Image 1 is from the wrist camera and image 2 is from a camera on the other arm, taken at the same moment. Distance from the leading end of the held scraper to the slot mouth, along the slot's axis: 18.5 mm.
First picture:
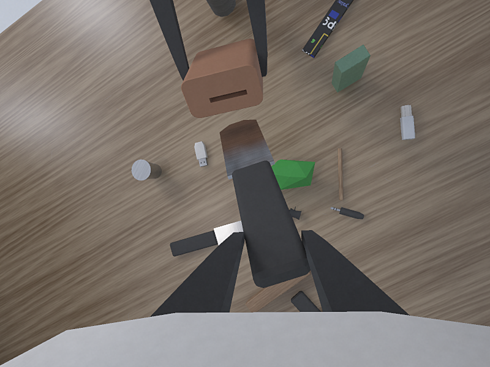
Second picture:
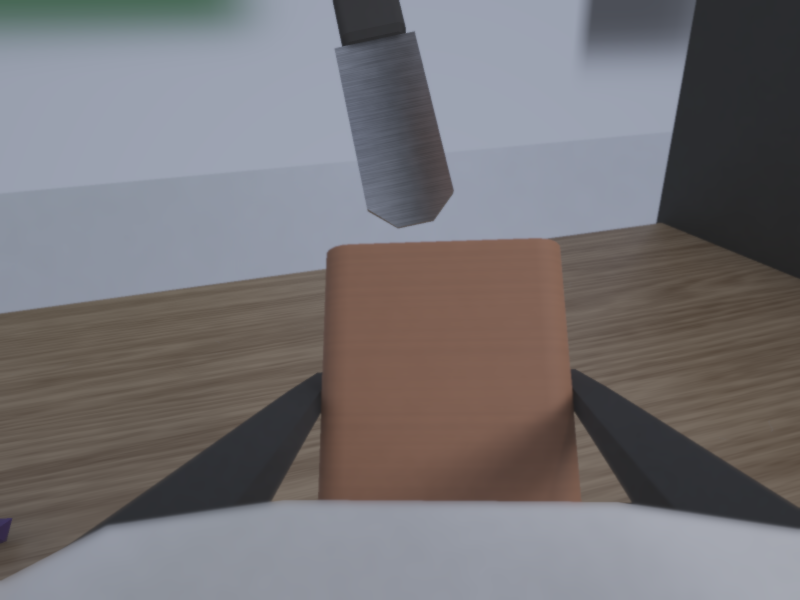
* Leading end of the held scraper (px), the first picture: [236, 122]
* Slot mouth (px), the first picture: [228, 96]
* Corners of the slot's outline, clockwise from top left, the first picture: [209, 98], [246, 89], [247, 94], [210, 102]
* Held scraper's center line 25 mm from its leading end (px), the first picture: [241, 137]
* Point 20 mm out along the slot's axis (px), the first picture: [225, 108]
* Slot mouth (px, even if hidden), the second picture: [428, 266]
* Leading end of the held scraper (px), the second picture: [415, 224]
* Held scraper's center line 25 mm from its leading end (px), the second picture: [399, 152]
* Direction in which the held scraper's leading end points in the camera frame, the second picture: [0.20, 0.95, -0.22]
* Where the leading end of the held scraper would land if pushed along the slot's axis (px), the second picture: [416, 281]
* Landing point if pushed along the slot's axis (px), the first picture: [238, 111]
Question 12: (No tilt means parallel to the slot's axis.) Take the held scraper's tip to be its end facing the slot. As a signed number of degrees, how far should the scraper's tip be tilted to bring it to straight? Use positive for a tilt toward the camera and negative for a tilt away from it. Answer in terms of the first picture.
+7°
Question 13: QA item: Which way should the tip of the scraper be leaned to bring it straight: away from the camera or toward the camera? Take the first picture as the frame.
The tip should be leaned 7° toward the camera.
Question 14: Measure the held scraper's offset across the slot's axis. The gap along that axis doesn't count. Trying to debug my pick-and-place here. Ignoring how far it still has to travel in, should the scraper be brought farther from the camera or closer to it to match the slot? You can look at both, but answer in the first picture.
Closer
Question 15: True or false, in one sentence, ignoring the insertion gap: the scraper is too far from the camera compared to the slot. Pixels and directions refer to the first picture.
True, it is too far from the camera.
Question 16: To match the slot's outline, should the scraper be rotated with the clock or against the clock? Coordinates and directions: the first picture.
with
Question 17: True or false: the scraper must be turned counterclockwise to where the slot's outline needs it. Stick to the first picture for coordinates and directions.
False
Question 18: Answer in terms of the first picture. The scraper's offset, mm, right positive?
9.4 mm
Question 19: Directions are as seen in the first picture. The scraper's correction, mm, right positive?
-9.4 mm
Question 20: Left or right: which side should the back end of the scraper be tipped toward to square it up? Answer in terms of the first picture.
Left
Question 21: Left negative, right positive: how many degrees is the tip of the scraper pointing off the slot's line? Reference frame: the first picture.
-9°
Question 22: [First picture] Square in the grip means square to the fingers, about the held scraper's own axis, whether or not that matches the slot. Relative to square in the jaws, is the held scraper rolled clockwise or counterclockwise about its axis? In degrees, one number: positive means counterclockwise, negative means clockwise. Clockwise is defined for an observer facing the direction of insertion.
12
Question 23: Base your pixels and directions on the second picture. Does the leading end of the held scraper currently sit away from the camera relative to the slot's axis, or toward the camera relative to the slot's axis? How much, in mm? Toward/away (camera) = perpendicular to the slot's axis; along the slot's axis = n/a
Away, 14.2 mm
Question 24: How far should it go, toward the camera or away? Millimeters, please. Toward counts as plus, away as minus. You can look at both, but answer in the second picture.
+14.2 mm
